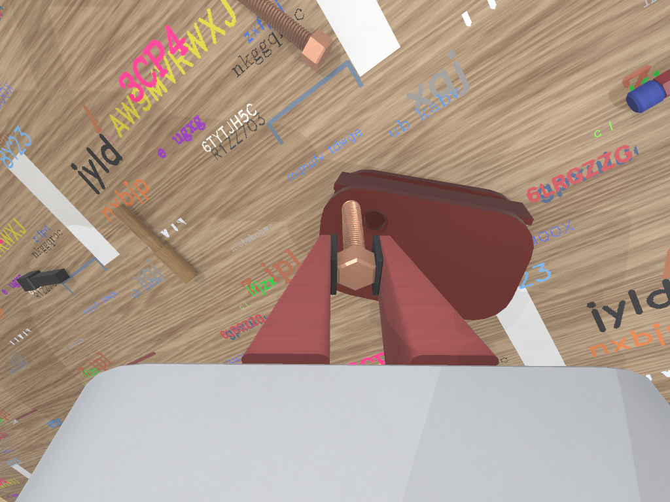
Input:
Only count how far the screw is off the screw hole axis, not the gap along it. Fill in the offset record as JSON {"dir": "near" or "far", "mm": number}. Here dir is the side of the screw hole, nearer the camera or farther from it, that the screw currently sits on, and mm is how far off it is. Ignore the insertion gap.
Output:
{"dir": "near", "mm": 7.0}
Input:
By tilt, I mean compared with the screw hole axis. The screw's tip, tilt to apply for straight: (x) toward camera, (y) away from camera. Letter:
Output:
y
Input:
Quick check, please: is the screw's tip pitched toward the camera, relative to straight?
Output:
Yes
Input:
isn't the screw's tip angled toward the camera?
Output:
yes
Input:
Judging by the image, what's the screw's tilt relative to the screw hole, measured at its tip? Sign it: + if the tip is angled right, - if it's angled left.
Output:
-13.9°
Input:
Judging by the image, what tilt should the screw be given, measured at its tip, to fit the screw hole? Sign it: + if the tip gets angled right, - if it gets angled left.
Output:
13.9°
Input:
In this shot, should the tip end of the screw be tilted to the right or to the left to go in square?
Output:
It should be tilted to the right.
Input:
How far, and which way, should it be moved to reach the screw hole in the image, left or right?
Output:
11.6 mm right
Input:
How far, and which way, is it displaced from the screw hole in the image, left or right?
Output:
11.6 mm left
